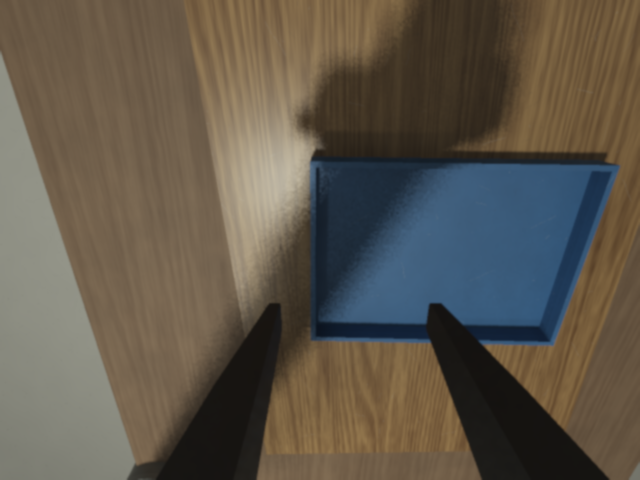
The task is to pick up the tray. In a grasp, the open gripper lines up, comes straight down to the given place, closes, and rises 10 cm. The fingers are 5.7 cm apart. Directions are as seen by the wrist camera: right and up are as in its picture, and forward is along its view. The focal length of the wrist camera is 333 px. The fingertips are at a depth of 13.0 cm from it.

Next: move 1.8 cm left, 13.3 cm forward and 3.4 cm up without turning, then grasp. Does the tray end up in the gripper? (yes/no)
yes

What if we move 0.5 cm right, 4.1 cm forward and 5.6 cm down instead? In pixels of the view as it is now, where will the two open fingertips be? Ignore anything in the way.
[299, 404] and [410, 405]

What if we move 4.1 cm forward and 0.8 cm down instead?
[290, 311] and [401, 311]

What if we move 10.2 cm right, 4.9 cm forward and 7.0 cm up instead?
[480, 165] and [587, 164]

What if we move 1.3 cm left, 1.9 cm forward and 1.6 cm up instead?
[258, 270] and [385, 269]
